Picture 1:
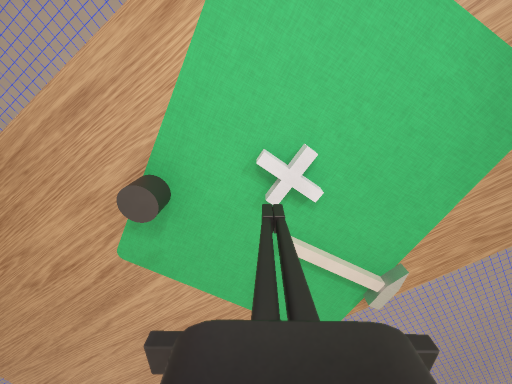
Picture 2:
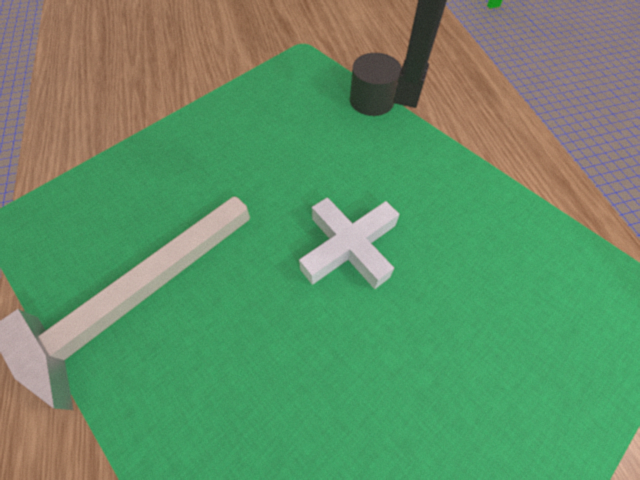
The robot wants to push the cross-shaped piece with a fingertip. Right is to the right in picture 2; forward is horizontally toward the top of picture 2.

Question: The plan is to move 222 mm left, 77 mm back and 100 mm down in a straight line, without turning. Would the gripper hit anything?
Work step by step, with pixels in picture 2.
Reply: Path of the gripper's tip: [407, 97] to [89, 281]
Height above the table: 144 mm to 44 mm
Nothing is in the way.
Answer: No
